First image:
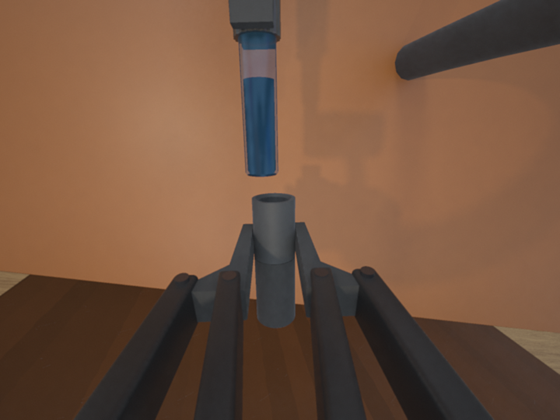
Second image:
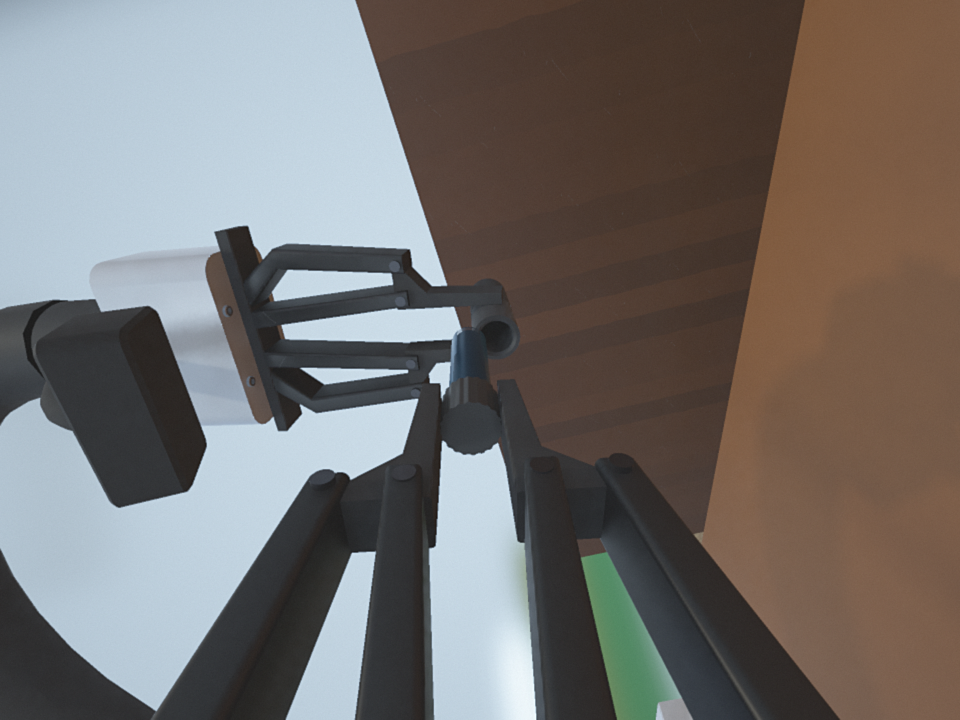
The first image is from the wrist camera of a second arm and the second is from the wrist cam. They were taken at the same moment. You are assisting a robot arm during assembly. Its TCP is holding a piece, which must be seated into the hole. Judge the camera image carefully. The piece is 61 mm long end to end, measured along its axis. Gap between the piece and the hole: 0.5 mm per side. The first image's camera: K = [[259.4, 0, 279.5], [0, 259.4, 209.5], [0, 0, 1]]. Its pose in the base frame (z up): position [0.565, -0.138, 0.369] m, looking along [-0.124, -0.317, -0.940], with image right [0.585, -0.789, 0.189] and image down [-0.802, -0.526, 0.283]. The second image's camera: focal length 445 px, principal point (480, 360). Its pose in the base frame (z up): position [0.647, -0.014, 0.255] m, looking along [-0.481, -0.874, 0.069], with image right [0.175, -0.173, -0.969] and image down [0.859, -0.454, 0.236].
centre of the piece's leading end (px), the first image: (262, 174)
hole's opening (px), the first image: (273, 197)
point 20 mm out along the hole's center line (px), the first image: (272, 151)
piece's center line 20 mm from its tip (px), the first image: (260, 120)
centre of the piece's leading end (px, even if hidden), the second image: (468, 341)
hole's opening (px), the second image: (496, 337)
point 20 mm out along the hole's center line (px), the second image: (500, 357)
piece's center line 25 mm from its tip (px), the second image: (469, 369)
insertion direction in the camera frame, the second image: [-0.04, -0.41, 0.91]
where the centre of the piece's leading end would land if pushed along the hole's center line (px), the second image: (468, 330)
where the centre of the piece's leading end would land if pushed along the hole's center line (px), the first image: (263, 204)
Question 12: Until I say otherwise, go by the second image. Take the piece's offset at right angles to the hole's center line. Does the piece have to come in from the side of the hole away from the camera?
No
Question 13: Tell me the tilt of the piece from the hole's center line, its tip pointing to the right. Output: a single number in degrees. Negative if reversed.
1
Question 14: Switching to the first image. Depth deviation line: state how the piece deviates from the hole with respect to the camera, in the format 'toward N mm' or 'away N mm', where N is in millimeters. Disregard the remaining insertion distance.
toward 11.1 mm
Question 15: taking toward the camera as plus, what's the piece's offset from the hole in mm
+11.1 mm
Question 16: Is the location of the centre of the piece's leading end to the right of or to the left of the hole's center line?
left
